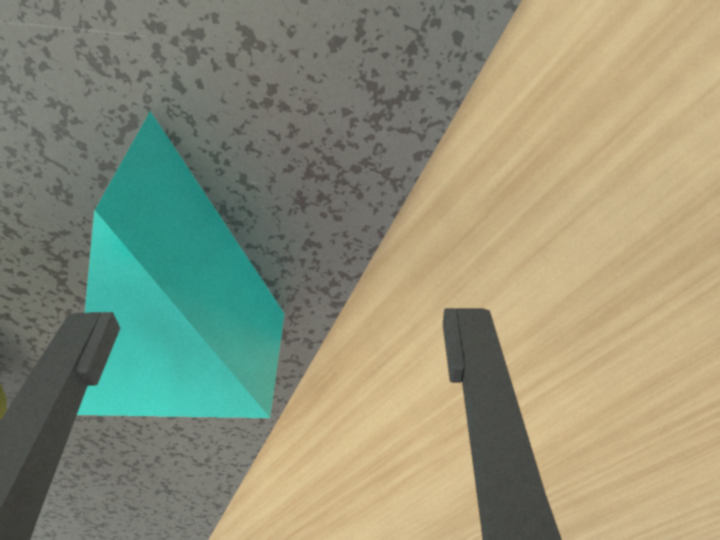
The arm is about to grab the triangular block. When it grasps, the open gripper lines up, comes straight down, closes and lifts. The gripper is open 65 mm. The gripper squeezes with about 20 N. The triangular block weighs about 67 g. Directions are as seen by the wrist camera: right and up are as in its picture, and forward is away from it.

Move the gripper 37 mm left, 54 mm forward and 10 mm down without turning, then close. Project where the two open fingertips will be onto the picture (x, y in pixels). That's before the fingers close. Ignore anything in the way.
[70, 337] and [290, 334]

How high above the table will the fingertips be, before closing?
17 mm

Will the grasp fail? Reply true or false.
false
